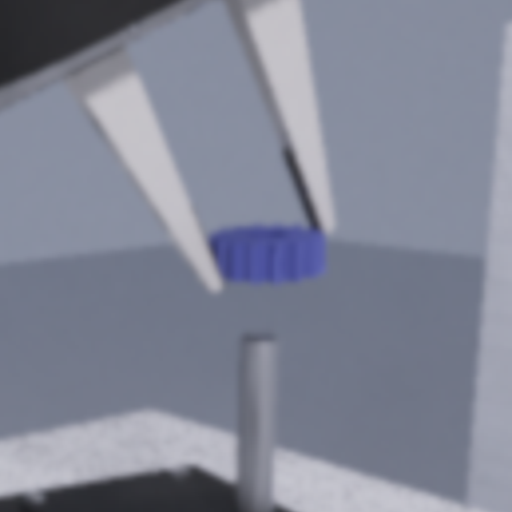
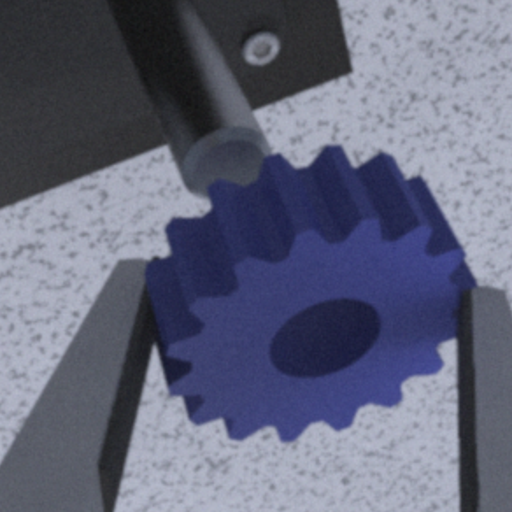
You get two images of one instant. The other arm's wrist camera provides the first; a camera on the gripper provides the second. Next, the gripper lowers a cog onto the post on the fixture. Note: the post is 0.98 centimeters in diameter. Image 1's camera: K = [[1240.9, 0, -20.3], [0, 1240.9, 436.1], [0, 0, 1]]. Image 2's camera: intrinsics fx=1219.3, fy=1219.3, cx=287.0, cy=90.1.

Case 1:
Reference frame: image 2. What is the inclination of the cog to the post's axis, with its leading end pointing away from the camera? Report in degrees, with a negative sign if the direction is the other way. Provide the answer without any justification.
-2
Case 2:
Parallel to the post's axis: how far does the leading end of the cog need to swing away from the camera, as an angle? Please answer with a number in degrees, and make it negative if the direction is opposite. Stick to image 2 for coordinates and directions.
2
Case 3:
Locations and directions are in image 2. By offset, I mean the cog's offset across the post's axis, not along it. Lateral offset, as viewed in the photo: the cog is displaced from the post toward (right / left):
Right
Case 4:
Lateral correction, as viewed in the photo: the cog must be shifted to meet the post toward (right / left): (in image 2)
Left
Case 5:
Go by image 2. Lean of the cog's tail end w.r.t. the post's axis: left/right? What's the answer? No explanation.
Left
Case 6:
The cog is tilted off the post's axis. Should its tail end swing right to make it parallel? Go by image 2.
Yes
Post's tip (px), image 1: [259, 334]
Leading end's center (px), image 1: [266, 271]
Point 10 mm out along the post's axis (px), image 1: [260, 294]
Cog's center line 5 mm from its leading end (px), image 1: [266, 251]
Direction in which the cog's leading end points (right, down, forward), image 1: [0.06, 0.94, 0.33]
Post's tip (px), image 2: [229, 170]
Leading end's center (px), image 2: [294, 262]
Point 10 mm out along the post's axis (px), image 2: [259, 233]
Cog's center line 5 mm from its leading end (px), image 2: [310, 301]
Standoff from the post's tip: 15.6 mm
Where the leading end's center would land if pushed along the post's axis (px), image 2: [244, 160]
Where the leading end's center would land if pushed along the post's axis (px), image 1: [264, 333]
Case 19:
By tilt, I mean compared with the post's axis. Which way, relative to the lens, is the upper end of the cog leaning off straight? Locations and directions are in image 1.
Toward the lens
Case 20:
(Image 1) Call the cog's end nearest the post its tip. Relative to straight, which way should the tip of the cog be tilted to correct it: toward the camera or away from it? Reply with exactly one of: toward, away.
toward
